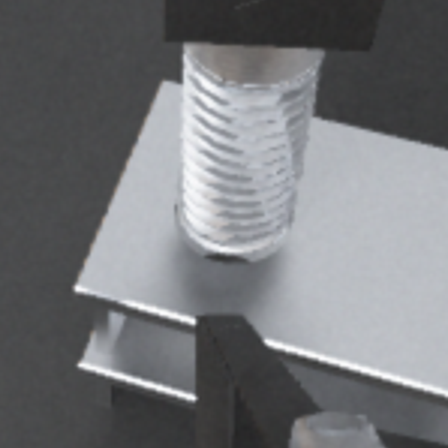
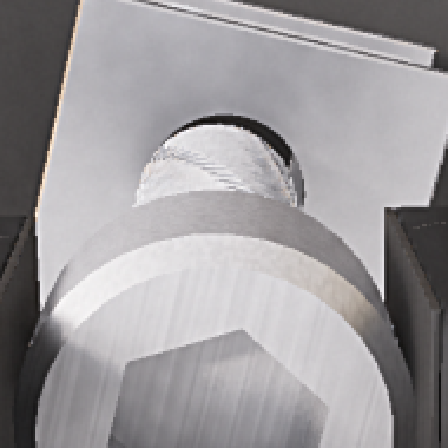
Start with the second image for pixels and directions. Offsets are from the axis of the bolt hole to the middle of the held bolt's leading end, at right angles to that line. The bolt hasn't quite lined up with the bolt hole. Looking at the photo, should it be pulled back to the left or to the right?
It should be pulled back to the right.
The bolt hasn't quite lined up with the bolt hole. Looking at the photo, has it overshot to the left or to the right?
It has overshot to the left.
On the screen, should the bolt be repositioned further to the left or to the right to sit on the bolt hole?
It should be repositioned further to the right.
